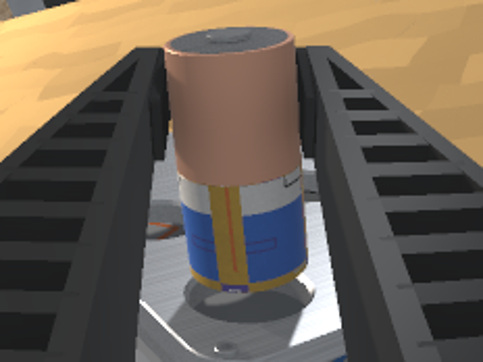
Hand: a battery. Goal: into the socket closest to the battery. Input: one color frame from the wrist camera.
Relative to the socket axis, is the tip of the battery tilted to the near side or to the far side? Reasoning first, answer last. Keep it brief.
If it were straight, the battery would be seen about 64° from end-on
It's seen about 61° from end-on
Its back end leans 64 - 61 = 3° to the near side, so its tip points to the far side
Answer: far side

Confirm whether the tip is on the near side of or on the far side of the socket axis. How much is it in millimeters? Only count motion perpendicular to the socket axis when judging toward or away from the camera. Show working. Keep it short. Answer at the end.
Tip at (249, 263), socket at (249, 290)
Gap along the axis ≈ 6.9 mm
Pushed straight in, it lands at (250, 291)
Its miss has a component of 0.9 px to the near side
Scale that way ≈ 2.08 px/mm
Offset = 0.9 / 2.08 = 0.4 mm
Answer: near side, 0.4 mm

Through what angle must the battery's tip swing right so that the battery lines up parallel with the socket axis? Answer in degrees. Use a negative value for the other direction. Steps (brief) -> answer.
Tip at (249, 263)
50 mm back along its center line: (228, 38)
If it were straight, that would be at (246, 35)
The difference has a component of 17.4 px left
At about 5.02 px/mm, that's 17.4 / 5.02 = 3.5 mm
Its back end leans asin(3.5 / 50) = 4° that way, so its tip points right
Answer: -4
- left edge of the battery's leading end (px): (190, 267)
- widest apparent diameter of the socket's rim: 121 px
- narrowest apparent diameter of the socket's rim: 56 px
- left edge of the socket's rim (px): (188, 291)
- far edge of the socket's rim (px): (248, 264)
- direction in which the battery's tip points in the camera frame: [0.03, 0.96, 0.27]
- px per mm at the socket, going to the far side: 2.1
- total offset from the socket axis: 0.5 mm
